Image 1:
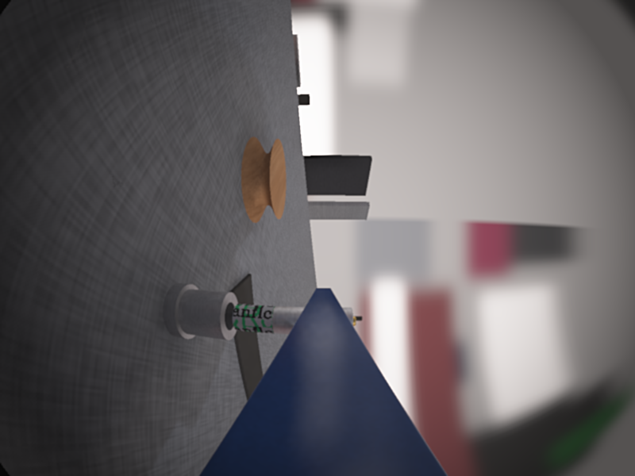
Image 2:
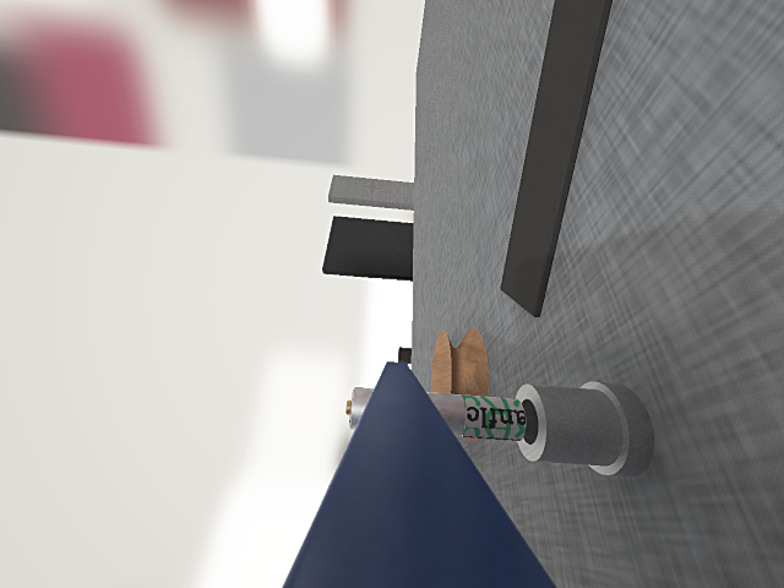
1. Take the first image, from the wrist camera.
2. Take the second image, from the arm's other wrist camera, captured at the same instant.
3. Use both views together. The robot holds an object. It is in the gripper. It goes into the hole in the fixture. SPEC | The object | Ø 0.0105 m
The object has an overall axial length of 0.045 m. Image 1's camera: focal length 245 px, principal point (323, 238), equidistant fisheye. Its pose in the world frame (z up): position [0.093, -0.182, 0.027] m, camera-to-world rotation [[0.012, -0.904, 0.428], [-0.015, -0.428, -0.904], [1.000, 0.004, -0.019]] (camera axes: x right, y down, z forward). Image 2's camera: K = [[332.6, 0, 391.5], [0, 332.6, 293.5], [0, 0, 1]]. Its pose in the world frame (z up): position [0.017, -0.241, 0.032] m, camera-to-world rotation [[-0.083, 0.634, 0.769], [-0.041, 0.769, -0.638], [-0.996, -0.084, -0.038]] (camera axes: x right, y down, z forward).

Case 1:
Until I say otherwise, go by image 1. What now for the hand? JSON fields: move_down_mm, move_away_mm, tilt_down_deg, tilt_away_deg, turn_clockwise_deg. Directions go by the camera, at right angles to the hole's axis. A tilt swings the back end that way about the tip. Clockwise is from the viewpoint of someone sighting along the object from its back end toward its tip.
{"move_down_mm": -0.1, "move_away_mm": -0.3, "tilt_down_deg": 0, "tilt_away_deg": 0, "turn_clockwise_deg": 0}
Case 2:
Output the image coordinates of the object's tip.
(236, 317)
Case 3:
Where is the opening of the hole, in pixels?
(230, 316)
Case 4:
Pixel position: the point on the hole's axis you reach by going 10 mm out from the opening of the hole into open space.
(254, 318)
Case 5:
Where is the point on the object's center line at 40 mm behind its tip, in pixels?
(341, 321)
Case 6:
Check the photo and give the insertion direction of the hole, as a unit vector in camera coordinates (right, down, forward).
[-1.00, 0.00, 0.02]
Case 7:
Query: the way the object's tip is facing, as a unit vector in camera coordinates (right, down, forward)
[-1.00, 0.00, 0.02]
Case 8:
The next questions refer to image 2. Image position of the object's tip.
(518, 419)
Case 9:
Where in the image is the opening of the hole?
(528, 421)
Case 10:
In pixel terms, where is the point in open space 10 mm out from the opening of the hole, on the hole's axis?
(490, 418)
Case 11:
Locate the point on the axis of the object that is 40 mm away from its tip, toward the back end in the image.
(366, 408)
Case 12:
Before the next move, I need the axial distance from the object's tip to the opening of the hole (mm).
3 mm
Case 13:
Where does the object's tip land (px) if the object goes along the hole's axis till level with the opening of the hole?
(527, 420)
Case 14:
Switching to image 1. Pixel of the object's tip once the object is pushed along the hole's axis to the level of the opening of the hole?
(230, 316)
